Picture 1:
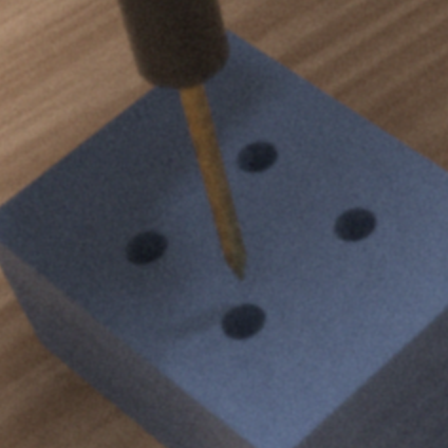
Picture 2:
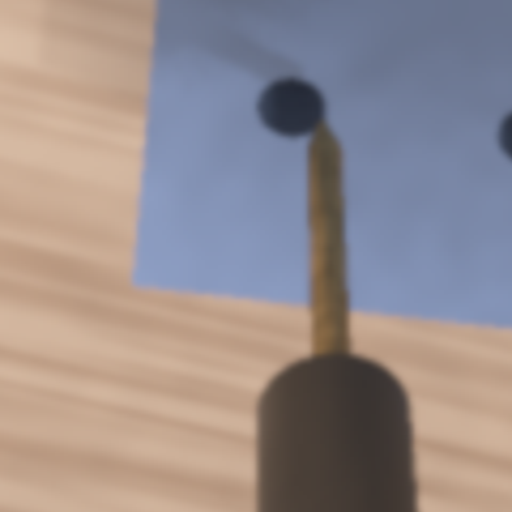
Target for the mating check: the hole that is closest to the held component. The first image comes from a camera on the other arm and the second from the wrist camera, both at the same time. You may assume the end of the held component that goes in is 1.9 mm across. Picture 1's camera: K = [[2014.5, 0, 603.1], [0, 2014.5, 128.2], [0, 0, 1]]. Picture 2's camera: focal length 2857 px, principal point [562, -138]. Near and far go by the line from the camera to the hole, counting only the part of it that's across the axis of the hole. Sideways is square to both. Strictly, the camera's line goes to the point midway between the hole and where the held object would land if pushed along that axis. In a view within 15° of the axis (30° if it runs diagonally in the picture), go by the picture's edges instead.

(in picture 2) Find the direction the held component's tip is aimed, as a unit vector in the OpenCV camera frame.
[-0.09, -0.45, 0.89]
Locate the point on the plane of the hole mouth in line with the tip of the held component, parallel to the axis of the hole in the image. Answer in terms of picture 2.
[327, 92]
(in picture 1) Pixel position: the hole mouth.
[243, 321]
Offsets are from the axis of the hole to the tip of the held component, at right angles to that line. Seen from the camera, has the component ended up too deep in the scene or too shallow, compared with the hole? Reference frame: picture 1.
Too deep
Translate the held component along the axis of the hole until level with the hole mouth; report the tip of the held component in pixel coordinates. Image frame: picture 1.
[249, 300]
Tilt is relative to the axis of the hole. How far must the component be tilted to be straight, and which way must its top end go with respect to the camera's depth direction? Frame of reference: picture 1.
3 degrees, top end toward the camera
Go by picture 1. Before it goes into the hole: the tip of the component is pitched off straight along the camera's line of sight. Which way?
Toward the lens
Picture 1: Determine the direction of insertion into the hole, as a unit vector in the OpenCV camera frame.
[0.11, 0.67, 0.74]
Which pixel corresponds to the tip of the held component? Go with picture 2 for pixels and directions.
[323, 120]
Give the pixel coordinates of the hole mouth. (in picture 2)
[291, 108]
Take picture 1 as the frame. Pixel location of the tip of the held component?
[241, 280]
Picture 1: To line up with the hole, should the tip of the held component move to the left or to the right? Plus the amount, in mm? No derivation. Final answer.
1 mm left
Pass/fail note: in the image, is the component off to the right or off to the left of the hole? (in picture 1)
Off to the right
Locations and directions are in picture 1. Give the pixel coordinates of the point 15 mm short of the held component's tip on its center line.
[208, 152]
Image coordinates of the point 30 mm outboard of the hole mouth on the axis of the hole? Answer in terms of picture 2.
[234, 462]
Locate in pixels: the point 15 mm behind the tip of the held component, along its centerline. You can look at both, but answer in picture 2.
[329, 285]
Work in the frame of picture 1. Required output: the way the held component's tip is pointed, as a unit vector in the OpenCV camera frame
[0.05, 0.72, 0.69]
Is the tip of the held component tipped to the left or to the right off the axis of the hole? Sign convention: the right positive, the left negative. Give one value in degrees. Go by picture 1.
-5
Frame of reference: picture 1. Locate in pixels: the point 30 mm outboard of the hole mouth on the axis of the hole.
[145, 77]
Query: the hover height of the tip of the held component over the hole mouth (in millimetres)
3
